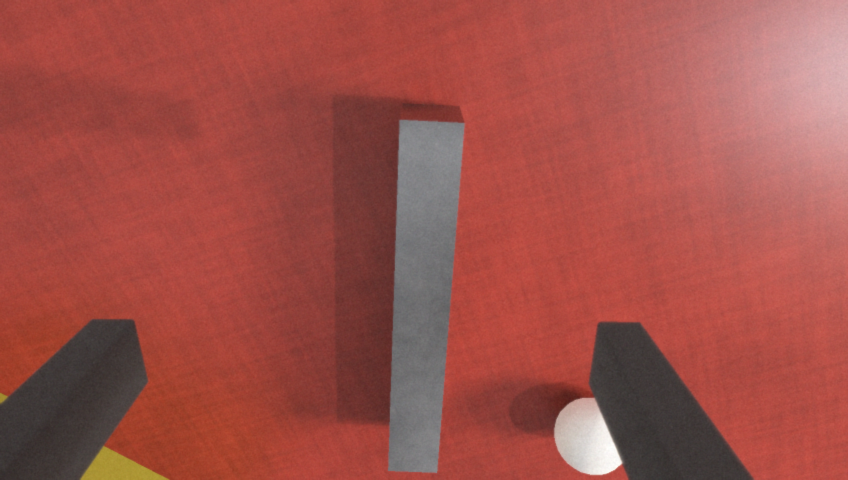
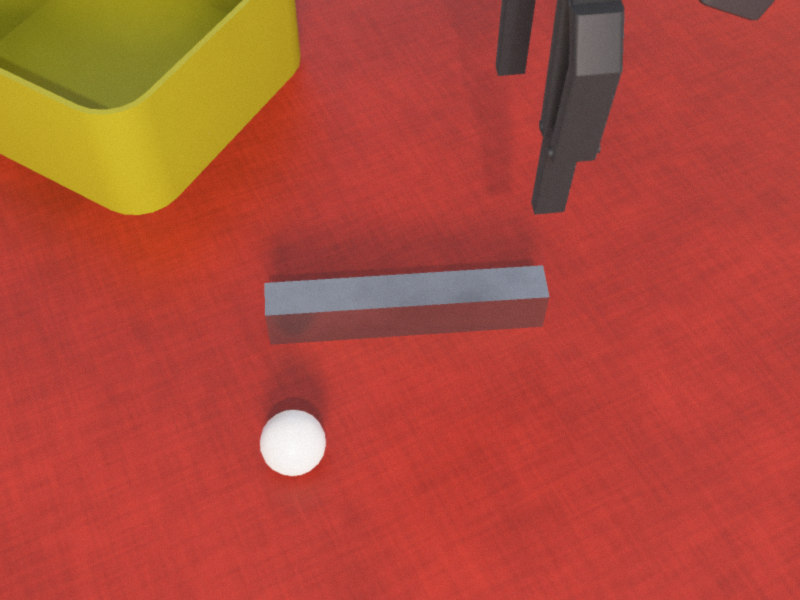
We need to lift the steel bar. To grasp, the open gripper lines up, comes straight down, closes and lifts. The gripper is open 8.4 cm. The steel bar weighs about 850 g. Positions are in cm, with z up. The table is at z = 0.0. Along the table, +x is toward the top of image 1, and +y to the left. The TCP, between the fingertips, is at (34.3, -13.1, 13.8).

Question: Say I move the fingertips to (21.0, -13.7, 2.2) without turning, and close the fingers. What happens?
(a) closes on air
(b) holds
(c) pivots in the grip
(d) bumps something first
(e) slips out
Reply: c

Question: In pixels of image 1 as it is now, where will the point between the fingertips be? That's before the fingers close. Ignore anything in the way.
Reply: (412, 447)

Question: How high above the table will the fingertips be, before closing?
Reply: 2.2 cm

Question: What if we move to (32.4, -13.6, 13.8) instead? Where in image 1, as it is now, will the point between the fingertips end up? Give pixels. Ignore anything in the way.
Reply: (392, 434)

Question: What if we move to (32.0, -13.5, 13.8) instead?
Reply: (389, 447)

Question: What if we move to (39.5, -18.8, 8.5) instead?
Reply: (621, 35)

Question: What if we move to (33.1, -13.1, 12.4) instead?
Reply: (375, 364)
